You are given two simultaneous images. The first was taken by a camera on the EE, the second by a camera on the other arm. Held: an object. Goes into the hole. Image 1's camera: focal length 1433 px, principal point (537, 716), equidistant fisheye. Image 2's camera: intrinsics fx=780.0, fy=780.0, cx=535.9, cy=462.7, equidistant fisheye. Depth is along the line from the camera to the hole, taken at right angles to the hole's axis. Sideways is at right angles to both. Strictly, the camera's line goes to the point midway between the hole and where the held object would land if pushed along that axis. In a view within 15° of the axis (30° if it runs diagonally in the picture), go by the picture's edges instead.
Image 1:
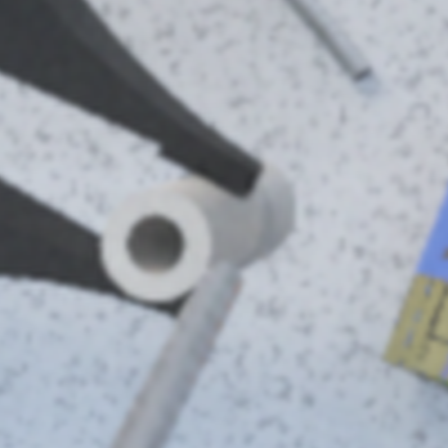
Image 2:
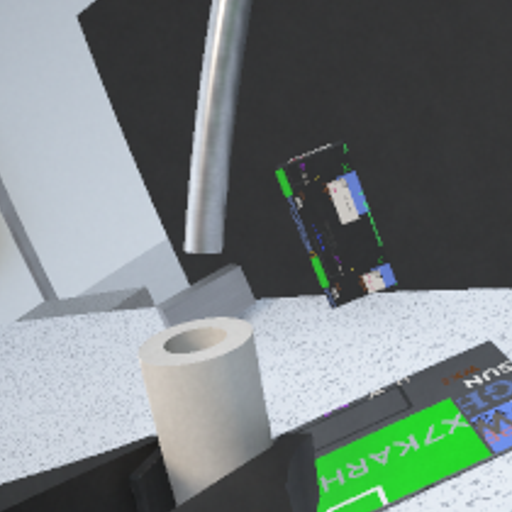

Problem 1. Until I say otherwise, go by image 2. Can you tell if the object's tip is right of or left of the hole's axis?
right
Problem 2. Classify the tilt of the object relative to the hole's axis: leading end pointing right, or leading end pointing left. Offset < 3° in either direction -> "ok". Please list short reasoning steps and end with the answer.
Leading end at (203, 250)
30 mm back along its center line: (226, 34)
If it were straight, that would be at (178, 35)
The difference has a component of 49.6 px right
At about 7.51 px/mm, that's 49.6 / 7.51 = 6.6 mm
Its back end leans asin(6.6 / 30) = 13° that way, so its leading end points left
=> left
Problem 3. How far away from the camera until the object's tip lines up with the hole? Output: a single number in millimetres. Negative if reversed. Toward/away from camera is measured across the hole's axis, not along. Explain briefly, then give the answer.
Image 2: leading end at (203, 250), hole at (195, 340)
Image 1: leading end at (222, 281), hole at (155, 244)
Let g be the gap along the axis, d the offset away from image 2's camera, and s the offset to the right in image 2
s ≈ 3.2 mm
In image 2 it looks 12.1 mm out along the axis: 0.94 g + 0.34 d - 0.01 s = 12.1
In image 1 it looks -6.3 mm out along the axis: 0.32 g - 0.86 d + 0.39 s = -6.3
Solving: g = 8.6 mm, d = 12.0 mm
=> -12.0
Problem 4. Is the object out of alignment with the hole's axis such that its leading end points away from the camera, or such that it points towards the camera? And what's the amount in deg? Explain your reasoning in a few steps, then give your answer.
If it were straight, the object would be seen about 76° from end-on
It's seen about 80° from end-on
Its back end leans 80 - 76 = 4° away from the camera, so its leading end points towards the camera
=> 4° towards
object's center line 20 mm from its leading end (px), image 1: (190, 343)
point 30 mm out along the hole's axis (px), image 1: (79, 276)
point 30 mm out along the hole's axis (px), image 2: (159, 107)
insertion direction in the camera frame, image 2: [0.00, 0.85, 0.53]
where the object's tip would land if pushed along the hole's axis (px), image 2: (212, 307)
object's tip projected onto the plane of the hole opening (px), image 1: (238, 272)
